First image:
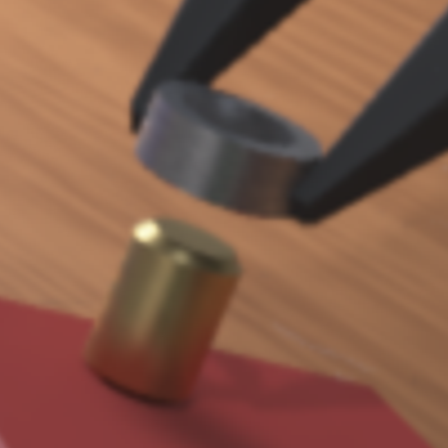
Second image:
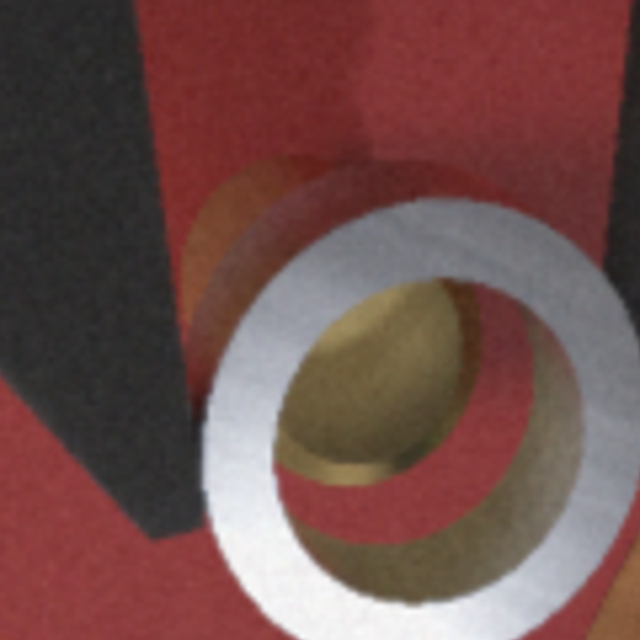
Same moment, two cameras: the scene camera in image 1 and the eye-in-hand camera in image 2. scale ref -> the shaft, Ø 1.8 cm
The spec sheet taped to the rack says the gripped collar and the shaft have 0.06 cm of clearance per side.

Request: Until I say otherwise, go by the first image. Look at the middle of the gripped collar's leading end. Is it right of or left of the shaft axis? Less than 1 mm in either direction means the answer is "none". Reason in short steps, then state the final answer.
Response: Leading end at [216, 180], shaft at [194, 237]
Gap along the axis ≈ 9.5 mm
Pushed straight on, it lands at [192, 236]
Its miss has a component of 2.0 px left
Scale that way ≈ 6.49 px/mm
Offset = 2.0 / 6.49 = 0.3 mm
Answer: none
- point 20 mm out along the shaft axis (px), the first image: [244, 120]
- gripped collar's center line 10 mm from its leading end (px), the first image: [239, 121]
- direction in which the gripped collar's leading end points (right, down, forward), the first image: [-0.36, 0.92, 0.15]
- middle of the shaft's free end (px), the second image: [362, 358]
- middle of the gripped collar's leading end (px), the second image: [389, 396]
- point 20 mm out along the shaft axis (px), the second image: [436, 441]
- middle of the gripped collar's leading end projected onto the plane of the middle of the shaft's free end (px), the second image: [357, 359]

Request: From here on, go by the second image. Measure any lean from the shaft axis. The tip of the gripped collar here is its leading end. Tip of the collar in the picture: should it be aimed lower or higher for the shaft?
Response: lower

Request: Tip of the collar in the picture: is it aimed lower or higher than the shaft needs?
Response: higher
